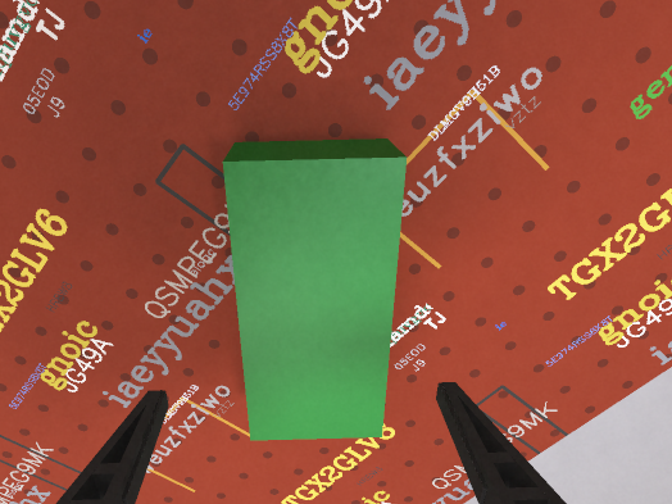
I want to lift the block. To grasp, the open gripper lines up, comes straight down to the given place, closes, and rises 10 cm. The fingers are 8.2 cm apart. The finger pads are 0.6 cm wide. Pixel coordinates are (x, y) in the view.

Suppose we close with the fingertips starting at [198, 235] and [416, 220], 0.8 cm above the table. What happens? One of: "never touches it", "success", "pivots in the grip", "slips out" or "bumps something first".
success
